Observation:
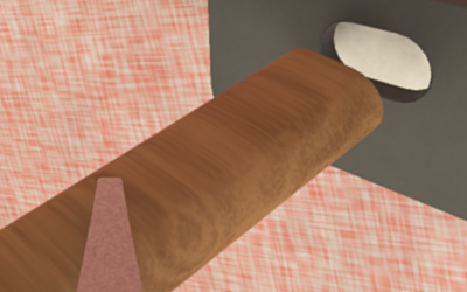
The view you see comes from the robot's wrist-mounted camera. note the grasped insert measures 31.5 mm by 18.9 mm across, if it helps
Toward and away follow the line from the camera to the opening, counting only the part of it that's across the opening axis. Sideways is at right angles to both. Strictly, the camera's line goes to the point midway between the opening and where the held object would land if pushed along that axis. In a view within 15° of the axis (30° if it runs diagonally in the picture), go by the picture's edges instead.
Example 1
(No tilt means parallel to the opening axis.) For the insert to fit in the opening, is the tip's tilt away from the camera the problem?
No
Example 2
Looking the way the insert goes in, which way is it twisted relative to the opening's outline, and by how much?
Clockwise, 4°
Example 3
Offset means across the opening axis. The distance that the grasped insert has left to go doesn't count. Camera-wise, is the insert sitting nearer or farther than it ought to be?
farther
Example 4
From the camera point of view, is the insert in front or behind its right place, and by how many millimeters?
Behind, 6.4 mm
